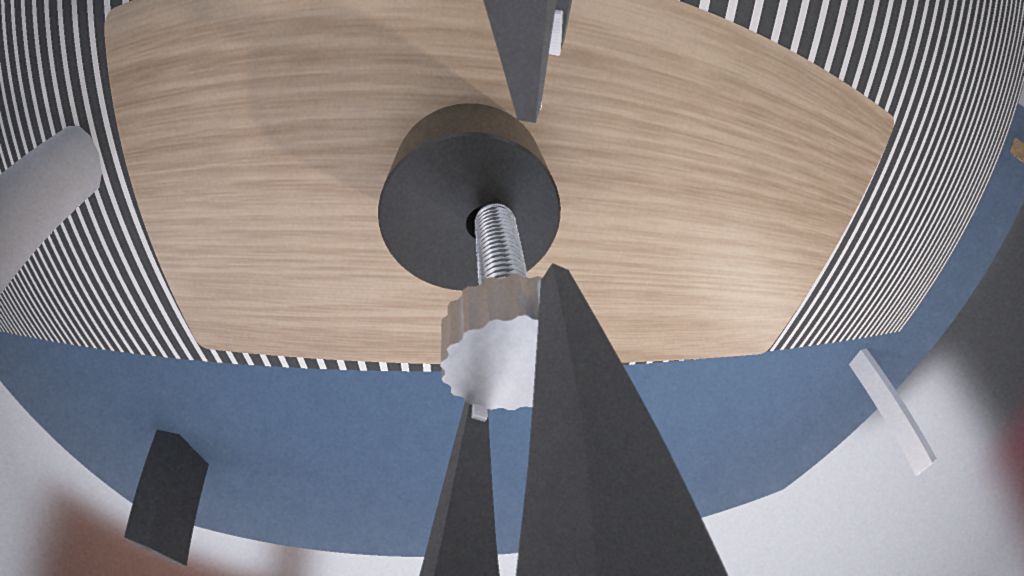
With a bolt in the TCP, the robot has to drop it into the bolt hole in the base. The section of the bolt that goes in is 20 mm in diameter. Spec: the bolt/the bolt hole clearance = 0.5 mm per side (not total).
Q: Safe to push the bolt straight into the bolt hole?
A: No. Move the bolt 0.44 cm to the left and 0.35 cm further from the camera. Then push it straight in.
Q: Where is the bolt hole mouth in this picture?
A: (486, 224)
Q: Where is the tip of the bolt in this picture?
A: (494, 220)
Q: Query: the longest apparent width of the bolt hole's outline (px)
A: 41
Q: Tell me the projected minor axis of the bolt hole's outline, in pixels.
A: 35
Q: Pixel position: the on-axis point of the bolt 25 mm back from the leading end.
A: (498, 248)
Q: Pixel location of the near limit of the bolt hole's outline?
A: (484, 205)
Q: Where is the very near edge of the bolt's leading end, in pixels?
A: (493, 204)
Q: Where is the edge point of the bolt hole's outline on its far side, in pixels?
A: (488, 241)
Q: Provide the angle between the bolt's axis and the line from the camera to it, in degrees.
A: 30.8
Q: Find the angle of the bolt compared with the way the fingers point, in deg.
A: 7.5
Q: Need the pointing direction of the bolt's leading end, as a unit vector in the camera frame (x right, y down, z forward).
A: [-0.13, -0.64, 0.76]
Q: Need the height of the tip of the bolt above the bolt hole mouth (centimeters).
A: 0.32
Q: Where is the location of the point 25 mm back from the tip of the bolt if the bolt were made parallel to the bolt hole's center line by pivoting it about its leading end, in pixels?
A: (498, 248)
